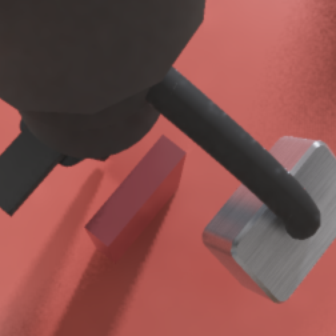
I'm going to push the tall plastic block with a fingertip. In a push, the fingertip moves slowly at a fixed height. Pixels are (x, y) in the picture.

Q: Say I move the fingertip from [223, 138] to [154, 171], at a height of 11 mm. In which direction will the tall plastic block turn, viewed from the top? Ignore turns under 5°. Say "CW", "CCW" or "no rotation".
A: CCW
